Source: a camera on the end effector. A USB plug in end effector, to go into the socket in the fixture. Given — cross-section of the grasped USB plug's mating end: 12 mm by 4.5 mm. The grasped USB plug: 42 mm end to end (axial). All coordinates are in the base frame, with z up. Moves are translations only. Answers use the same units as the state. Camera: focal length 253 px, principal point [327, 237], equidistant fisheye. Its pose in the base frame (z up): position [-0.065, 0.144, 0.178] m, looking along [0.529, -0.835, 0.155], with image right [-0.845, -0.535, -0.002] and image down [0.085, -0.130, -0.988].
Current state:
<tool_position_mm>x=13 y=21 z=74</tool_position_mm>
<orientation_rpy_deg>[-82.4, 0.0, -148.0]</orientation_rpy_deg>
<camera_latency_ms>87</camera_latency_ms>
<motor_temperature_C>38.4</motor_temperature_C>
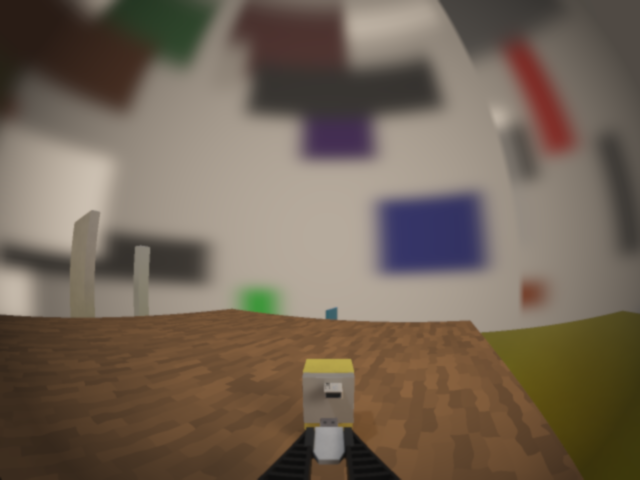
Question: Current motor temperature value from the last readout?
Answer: 38.4 C
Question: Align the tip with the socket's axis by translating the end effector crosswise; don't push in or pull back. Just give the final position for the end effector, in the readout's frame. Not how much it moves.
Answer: x=10 y=19 z=77
